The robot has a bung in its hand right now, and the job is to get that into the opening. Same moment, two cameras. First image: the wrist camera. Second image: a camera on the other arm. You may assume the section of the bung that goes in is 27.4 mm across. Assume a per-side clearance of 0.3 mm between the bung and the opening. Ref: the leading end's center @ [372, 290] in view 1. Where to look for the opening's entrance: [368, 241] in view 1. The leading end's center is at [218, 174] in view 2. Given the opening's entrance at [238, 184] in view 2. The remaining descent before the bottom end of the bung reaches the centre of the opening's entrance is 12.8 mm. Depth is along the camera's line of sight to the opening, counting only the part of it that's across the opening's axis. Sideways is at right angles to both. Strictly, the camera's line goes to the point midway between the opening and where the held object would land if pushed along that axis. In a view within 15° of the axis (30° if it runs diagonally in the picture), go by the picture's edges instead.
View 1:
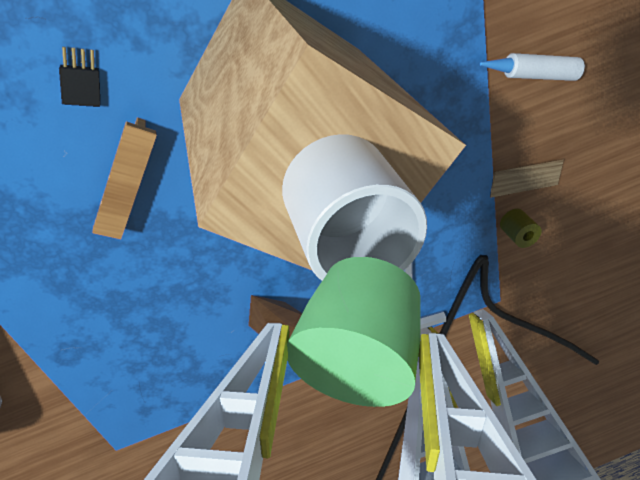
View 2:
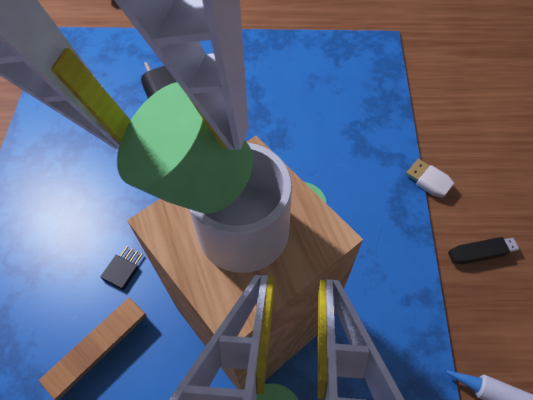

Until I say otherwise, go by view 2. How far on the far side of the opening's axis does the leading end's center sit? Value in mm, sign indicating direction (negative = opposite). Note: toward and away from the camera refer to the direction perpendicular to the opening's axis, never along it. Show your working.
View 2: leading end at [218, 174], opening at [238, 184]
View 1: leading end at [372, 290], opening at [368, 241]
Let g be the gap along the axis, d the offset away from view 2's camera, and s the offset to the right in view 2
s ≈ -5.2 mm
In view 2 it looks 3.6 mm out along the axis: 0.53 g + 0.85 d + 0.03 s = 3.6
In view 1 it looks 11.0 mm out along the axis: 0.65 g - 0.76 d + 0.02 s = 11.0
Solving: g = 12.9 mm, d = -3.6 mm
Answer: -3.6
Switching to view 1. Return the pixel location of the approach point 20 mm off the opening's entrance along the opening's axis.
[397, 290]
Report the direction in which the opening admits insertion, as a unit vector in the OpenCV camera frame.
[-0.26, -0.56, 0.79]
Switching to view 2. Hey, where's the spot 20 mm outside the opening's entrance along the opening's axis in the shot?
[233, 145]
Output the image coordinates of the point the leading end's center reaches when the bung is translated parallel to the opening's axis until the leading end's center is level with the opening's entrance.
[222, 197]
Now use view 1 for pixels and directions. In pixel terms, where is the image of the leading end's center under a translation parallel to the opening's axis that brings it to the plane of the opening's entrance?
[356, 260]
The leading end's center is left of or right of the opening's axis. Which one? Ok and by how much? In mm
Left, 5.2 mm
